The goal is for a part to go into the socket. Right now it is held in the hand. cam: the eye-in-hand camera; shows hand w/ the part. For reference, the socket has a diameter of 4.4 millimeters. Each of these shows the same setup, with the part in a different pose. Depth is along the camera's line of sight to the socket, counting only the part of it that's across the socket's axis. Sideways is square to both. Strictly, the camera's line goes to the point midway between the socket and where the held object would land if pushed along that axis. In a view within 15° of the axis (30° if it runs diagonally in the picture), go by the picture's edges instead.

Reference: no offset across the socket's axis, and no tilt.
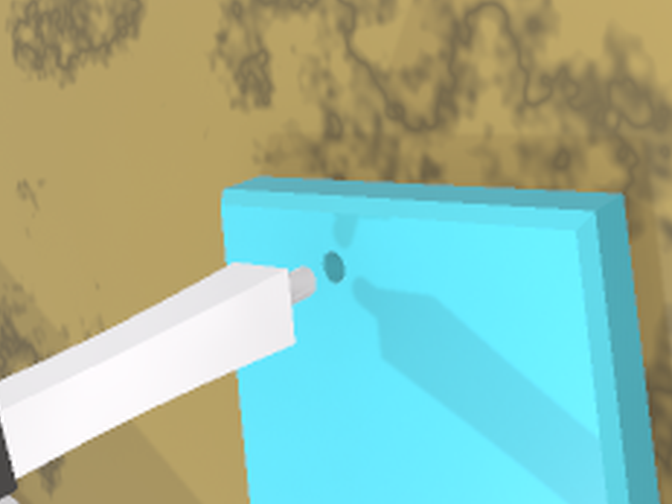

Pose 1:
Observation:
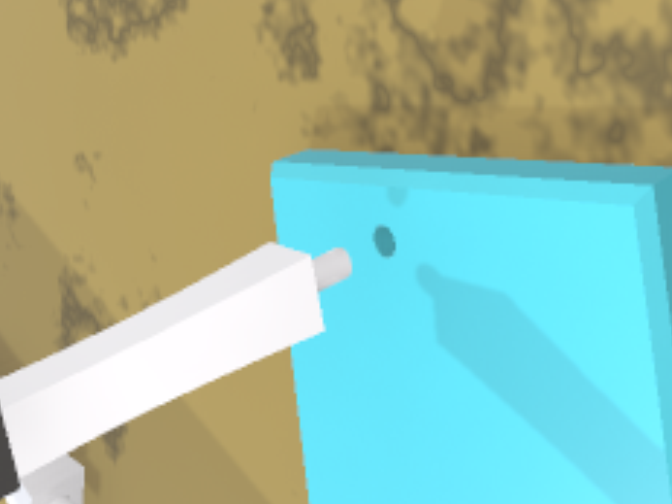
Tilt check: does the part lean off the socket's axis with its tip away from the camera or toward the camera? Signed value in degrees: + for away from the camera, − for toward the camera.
-8.7

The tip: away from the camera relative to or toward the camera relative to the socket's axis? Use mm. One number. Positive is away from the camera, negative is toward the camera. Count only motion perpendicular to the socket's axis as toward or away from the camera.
0

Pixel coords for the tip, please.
(343, 261)

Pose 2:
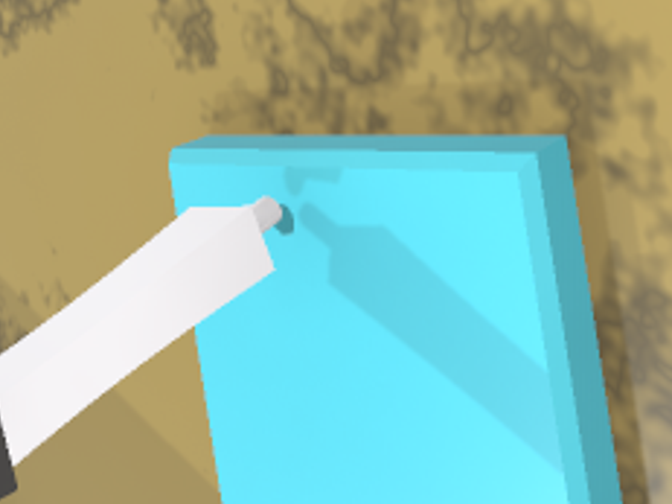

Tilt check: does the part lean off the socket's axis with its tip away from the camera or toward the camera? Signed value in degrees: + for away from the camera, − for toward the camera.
0.6

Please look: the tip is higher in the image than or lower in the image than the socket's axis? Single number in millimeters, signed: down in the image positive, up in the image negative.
-2

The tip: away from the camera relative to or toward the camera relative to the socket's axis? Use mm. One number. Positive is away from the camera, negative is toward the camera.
-3

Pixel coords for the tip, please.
(271, 208)

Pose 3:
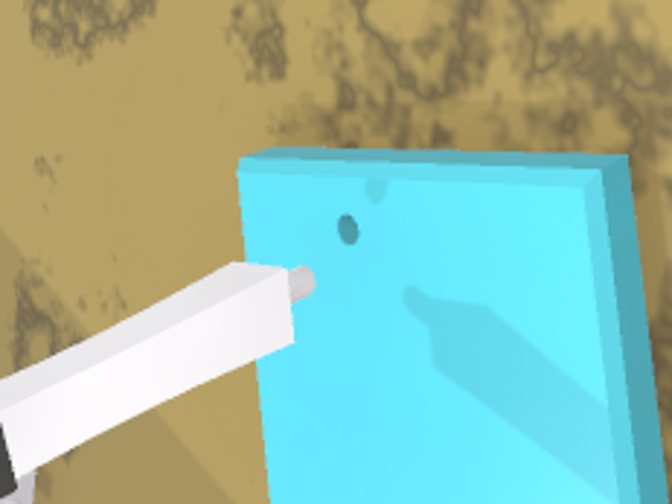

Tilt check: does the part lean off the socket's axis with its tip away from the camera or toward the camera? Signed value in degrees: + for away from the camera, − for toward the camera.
0.1

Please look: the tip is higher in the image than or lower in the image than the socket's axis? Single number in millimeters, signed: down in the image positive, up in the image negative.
4

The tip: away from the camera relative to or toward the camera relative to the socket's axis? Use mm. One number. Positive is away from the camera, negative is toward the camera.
0

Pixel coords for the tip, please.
(305, 279)

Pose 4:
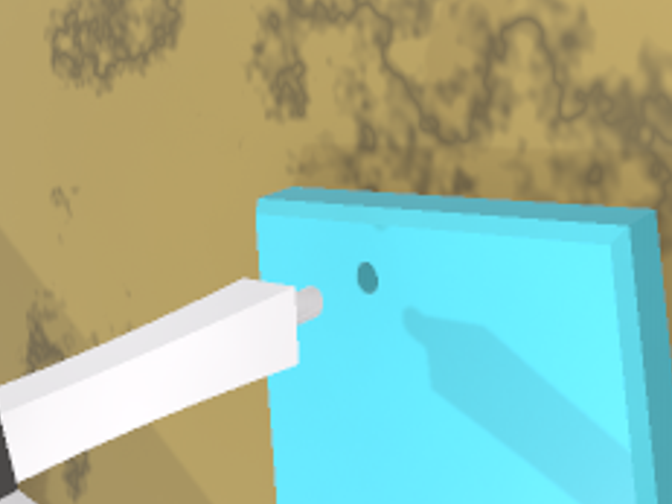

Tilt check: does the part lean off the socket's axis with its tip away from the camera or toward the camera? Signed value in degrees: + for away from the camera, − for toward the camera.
-0.1

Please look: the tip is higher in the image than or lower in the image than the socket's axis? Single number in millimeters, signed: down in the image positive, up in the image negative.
0

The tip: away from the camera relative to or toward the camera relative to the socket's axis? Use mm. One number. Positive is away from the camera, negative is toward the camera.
1

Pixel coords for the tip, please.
(313, 301)

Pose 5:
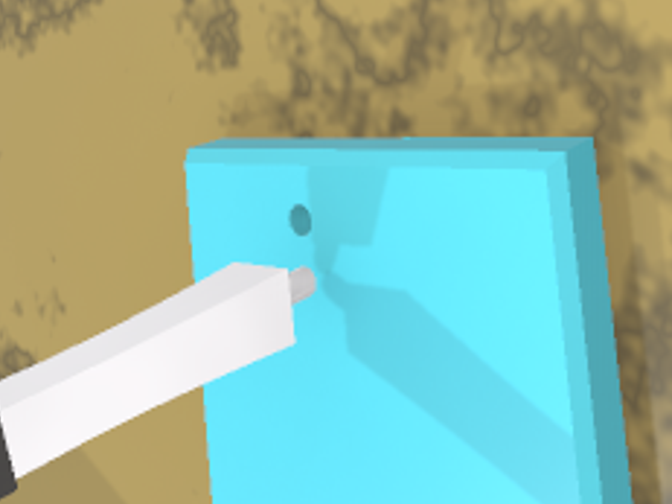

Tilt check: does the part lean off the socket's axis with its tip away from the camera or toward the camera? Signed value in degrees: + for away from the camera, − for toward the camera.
-2.2

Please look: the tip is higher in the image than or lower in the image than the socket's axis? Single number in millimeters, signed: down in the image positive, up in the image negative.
8

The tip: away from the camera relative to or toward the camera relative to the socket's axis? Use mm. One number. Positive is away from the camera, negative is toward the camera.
0

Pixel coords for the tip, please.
(306, 280)

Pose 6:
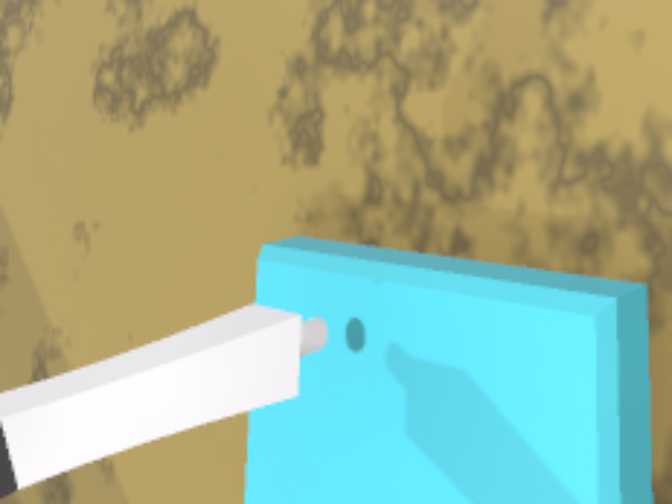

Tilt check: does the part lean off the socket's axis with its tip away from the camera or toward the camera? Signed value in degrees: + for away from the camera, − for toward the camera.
0.0

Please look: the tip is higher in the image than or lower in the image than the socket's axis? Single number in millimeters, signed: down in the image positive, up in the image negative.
-2

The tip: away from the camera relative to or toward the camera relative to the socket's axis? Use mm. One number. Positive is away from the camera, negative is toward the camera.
-1

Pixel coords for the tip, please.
(319, 333)

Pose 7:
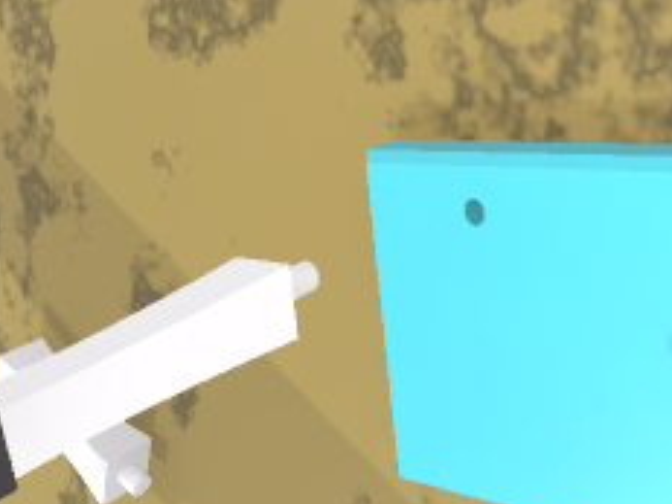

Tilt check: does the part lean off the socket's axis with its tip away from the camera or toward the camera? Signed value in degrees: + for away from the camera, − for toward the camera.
-1.1

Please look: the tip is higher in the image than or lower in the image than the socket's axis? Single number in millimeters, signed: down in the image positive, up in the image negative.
-3

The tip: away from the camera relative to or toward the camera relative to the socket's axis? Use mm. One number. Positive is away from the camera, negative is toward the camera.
1

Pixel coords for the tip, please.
(309, 275)
